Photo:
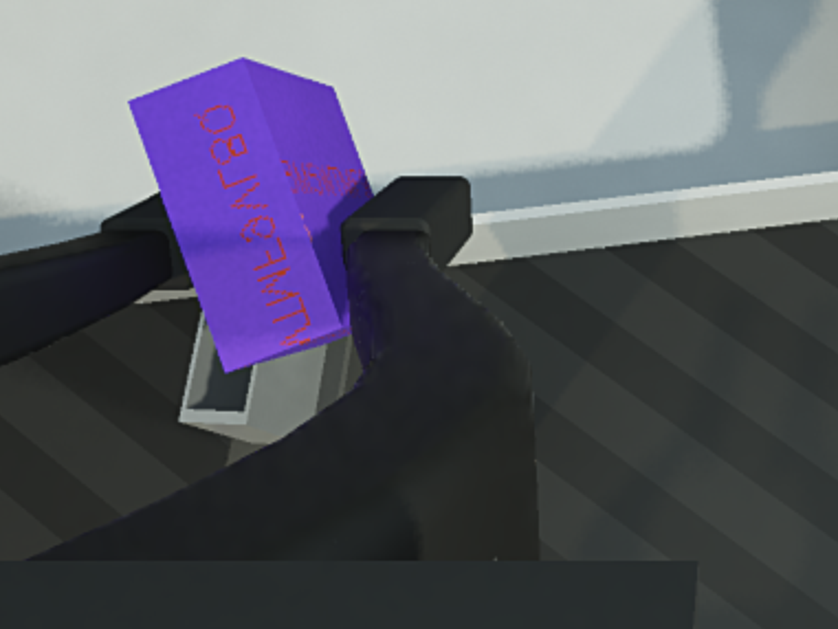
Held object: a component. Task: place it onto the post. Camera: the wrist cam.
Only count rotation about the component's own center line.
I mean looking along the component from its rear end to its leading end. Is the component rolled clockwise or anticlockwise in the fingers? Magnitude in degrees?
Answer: Anticlockwise, 21.2 degrees
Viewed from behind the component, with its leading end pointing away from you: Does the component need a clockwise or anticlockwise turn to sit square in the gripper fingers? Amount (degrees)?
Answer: Clockwise, 21.2 degrees
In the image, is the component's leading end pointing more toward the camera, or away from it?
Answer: Away
